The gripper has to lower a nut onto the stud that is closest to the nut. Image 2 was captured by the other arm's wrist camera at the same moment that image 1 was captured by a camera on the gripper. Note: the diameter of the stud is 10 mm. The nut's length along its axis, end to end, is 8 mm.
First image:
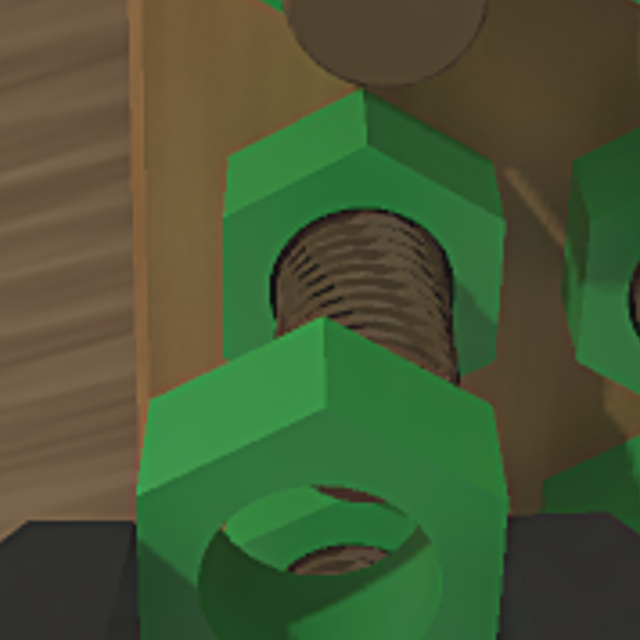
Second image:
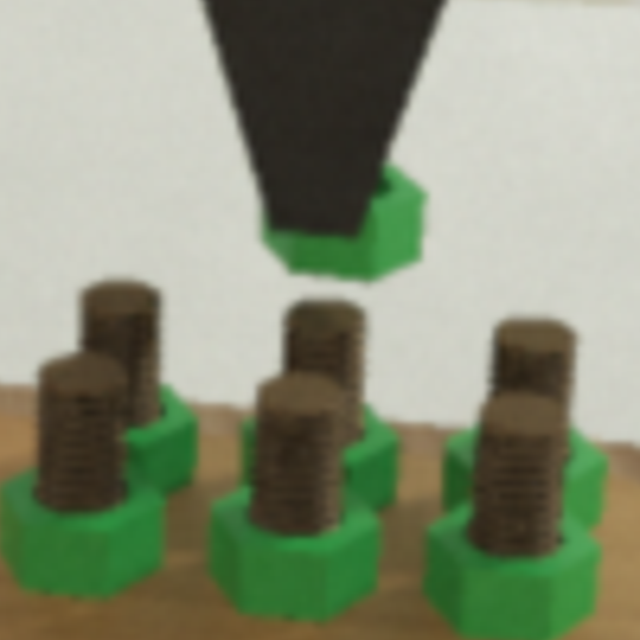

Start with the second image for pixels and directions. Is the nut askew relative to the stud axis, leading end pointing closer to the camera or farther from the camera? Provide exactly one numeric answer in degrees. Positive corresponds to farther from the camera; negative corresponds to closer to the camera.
0.0
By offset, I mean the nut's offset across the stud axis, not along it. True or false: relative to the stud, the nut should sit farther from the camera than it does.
False
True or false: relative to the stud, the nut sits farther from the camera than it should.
True
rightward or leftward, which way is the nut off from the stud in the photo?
rightward
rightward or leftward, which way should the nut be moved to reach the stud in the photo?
leftward
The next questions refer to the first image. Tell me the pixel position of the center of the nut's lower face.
[319, 483]
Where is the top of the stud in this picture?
[370, 429]
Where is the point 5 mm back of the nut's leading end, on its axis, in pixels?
[319, 542]
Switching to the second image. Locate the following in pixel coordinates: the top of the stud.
[325, 312]
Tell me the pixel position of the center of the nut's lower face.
[339, 253]
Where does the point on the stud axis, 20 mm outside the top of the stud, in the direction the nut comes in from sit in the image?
[333, 145]
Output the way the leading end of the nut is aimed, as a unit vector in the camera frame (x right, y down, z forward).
[-0.07, 0.92, 0.38]
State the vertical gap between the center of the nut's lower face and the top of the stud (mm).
6.2 mm
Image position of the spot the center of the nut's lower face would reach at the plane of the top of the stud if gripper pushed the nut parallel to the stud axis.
[336, 304]
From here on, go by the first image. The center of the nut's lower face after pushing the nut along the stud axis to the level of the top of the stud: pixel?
[318, 414]
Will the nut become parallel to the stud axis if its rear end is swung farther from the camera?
yes
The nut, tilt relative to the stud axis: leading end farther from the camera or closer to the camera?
farther
